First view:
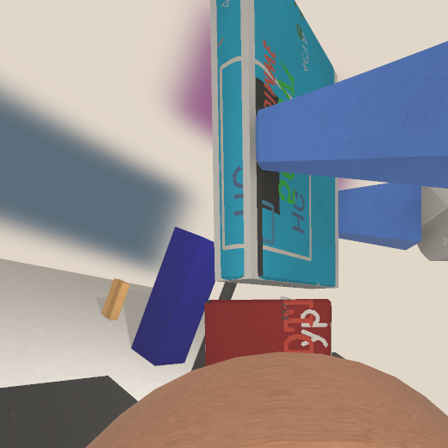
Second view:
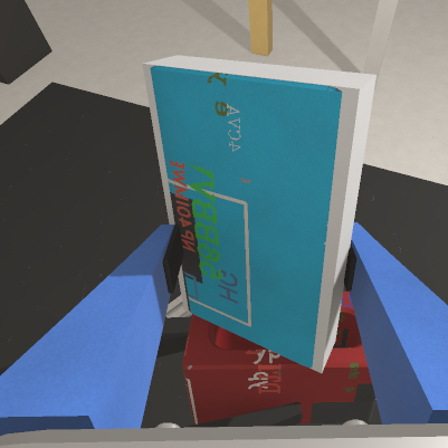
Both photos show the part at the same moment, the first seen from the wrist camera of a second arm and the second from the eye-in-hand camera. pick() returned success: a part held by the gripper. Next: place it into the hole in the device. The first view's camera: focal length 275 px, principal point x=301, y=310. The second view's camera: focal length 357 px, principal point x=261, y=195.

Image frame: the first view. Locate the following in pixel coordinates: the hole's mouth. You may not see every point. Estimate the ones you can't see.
x=284, y=300
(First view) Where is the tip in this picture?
x=288, y=285
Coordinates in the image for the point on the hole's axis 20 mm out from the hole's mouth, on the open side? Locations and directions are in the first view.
x=284, y=261
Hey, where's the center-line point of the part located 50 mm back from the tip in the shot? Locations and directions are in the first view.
x=287, y=174
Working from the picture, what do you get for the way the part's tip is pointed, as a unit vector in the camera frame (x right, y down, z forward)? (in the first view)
[0.01, 1.00, 0.02]
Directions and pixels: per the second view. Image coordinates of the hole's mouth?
x=287, y=327
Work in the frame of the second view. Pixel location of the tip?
x=255, y=323
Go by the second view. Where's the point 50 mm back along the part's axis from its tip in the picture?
x=253, y=238
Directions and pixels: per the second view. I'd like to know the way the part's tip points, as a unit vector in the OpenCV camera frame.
[0.01, 0.86, 0.51]
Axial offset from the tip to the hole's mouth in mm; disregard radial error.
6.9 mm
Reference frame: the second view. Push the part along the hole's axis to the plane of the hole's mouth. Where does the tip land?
x=255, y=333
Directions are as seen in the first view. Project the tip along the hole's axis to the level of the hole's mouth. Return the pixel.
x=288, y=300
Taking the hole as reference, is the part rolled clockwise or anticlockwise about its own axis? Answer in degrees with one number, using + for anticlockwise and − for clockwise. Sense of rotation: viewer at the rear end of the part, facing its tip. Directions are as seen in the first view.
-29
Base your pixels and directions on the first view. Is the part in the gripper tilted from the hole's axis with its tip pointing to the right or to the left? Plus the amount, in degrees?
0°
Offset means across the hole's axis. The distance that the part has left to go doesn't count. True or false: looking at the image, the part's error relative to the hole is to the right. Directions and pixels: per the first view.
True
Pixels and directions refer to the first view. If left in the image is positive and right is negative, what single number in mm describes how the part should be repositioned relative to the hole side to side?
+1.9 mm
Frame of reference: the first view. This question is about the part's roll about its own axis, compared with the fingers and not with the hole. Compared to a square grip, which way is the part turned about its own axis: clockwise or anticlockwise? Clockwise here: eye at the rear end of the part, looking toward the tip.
Clockwise
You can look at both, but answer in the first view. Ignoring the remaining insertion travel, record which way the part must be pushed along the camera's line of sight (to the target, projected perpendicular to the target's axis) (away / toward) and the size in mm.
Away, 16.0 mm
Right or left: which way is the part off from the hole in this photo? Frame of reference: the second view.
It's off to the left.
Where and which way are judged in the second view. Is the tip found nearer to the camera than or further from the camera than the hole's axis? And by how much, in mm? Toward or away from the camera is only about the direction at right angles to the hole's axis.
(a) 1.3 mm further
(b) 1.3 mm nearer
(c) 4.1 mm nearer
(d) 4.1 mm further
c
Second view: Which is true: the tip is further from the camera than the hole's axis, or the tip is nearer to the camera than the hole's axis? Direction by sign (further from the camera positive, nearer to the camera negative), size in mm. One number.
-4.1
